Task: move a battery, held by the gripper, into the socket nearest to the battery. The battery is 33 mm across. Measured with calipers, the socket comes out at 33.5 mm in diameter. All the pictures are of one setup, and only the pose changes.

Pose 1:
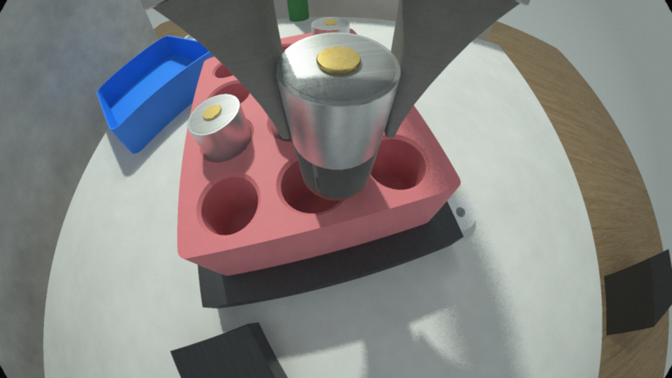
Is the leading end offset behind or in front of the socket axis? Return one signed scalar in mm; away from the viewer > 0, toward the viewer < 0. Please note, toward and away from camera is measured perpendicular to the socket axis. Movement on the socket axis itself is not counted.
1

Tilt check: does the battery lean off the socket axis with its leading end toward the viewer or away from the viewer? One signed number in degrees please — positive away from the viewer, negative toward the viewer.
6
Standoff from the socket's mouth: 7 mm

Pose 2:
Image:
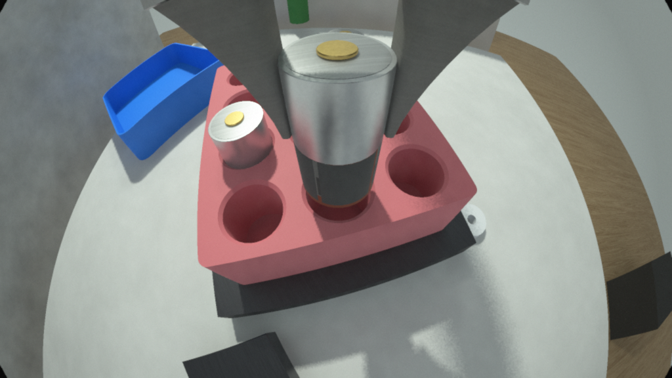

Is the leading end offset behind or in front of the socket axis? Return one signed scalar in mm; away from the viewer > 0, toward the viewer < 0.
0

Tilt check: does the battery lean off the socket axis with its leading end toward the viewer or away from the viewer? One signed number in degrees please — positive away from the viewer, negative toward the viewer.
0
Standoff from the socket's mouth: 11 mm

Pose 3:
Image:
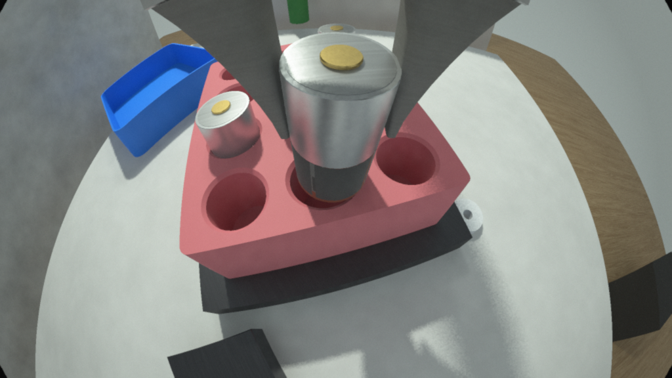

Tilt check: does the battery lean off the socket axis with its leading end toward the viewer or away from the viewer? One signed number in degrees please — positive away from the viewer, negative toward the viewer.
8
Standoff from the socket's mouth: 4 mm

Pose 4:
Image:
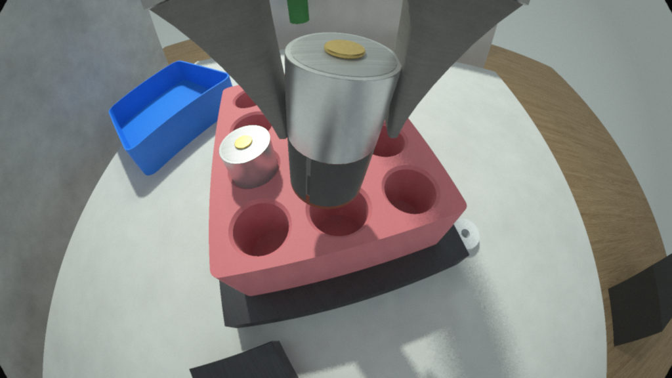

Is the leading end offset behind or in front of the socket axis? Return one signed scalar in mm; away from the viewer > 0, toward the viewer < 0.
0

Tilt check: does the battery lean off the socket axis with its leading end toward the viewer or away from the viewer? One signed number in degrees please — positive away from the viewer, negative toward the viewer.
2
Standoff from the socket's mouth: 27 mm

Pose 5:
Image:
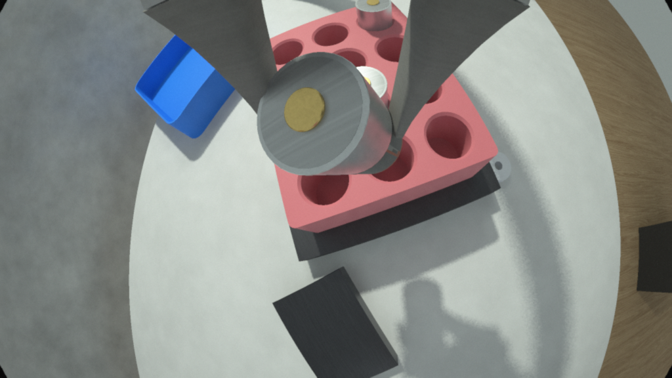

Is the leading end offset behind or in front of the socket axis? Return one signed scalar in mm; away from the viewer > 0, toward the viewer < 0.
-7

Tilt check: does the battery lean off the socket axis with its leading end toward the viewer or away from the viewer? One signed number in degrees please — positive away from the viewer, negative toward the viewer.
17
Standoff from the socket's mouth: 40 mm

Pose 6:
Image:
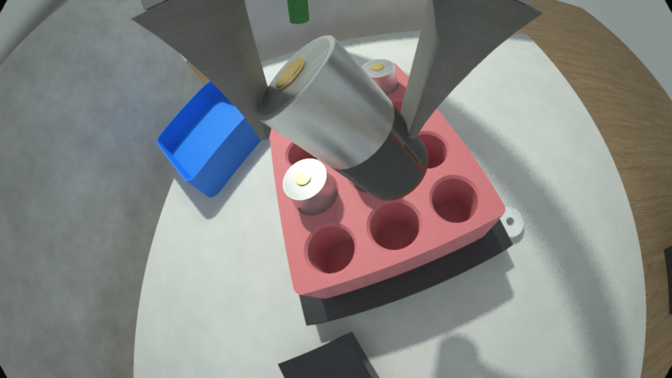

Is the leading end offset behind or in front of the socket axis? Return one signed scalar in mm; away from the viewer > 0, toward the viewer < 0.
6

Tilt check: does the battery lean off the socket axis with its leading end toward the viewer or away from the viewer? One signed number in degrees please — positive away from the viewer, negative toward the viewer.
-1
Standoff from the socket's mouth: 58 mm

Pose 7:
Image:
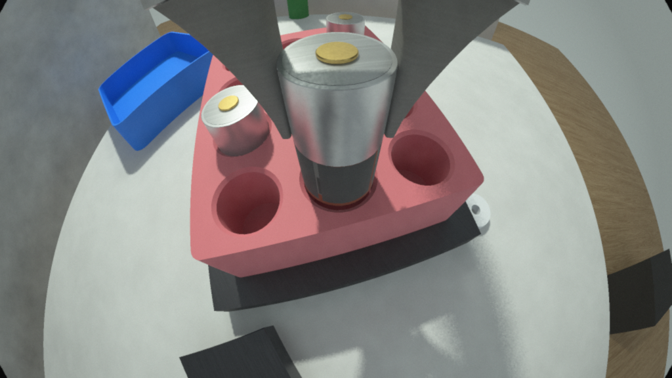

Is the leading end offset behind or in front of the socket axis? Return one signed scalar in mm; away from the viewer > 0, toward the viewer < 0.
0

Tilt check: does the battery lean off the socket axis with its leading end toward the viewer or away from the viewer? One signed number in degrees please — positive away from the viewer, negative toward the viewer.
0
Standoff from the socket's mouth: 2 mm

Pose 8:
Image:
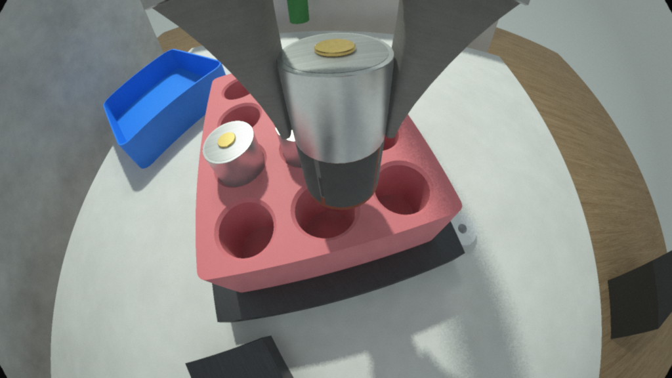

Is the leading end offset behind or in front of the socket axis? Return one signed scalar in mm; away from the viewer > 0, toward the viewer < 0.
3

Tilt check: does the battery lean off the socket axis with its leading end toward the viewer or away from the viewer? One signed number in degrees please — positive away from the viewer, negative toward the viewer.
-4
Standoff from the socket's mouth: 22 mm
